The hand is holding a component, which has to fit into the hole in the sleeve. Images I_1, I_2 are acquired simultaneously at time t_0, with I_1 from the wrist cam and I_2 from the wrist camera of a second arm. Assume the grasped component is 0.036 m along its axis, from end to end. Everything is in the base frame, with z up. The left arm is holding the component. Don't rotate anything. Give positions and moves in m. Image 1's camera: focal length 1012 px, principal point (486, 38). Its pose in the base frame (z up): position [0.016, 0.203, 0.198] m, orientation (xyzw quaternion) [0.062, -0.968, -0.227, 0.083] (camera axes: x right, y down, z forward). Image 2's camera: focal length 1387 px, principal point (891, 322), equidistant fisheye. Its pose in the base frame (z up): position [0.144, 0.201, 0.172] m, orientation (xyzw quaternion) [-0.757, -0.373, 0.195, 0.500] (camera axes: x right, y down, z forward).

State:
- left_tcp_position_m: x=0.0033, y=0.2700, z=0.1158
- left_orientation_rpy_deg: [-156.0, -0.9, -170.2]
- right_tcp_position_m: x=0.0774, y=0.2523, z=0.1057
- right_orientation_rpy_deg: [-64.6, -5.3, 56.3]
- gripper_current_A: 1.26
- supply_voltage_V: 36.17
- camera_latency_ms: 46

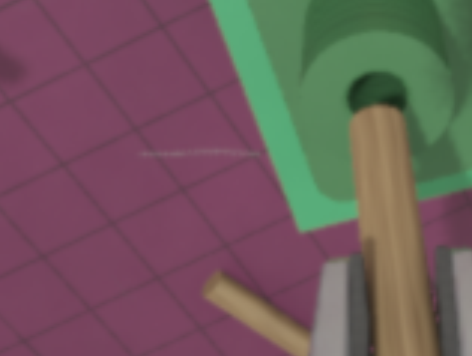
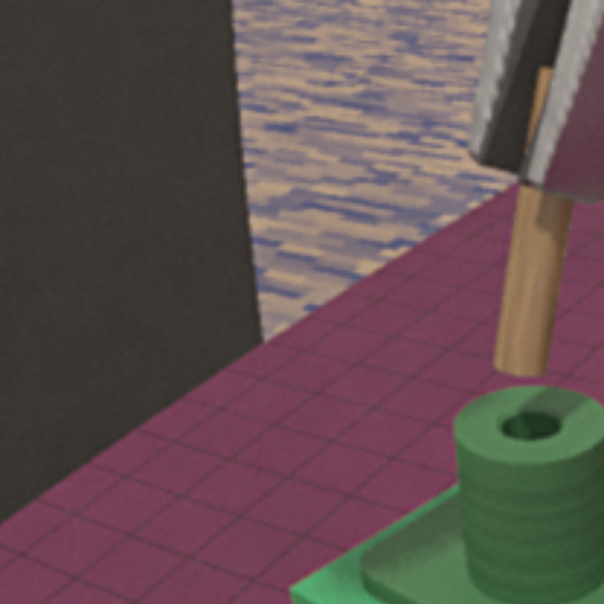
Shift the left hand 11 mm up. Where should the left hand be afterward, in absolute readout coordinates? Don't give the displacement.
x=0.0033, y=0.2700, z=0.1268
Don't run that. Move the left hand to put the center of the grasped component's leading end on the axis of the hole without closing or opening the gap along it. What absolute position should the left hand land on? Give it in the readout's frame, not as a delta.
x=0.0028, y=0.2714, z=0.1158
